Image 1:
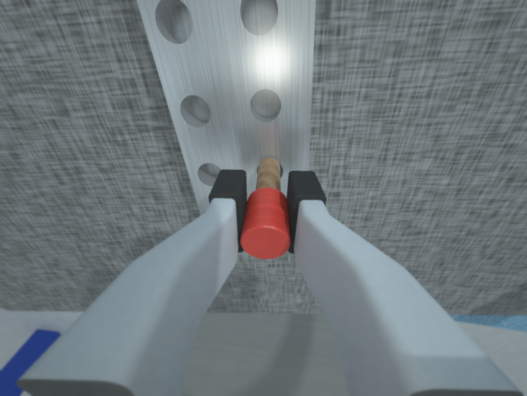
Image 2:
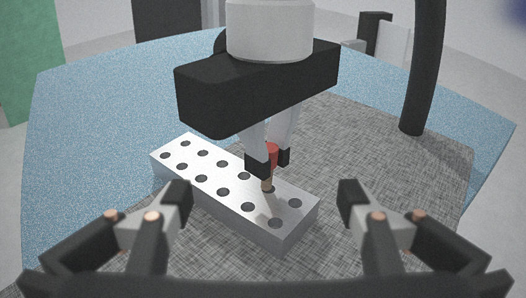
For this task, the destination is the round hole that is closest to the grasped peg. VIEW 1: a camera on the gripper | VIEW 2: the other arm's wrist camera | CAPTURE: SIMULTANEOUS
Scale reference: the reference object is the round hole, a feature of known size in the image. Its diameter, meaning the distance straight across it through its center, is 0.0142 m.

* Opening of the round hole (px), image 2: (268, 188)
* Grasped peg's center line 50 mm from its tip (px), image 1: (265, 238)
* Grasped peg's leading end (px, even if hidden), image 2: (265, 187)
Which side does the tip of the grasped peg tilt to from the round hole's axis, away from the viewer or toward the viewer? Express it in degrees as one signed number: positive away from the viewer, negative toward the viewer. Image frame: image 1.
-4
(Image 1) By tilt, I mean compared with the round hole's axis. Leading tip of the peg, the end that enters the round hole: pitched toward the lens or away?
Toward the lens
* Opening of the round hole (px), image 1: (270, 171)
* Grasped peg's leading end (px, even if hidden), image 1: (269, 166)
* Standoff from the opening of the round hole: 0.6 mm
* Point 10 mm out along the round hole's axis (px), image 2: (268, 181)
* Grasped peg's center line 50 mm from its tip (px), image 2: (269, 149)
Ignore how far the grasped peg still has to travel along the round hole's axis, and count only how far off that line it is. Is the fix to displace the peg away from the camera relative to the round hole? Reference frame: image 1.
Yes
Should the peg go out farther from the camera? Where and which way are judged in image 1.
Yes
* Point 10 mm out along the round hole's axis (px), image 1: (269, 180)
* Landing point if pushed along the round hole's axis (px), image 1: (269, 166)
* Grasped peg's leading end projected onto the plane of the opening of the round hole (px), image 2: (265, 187)
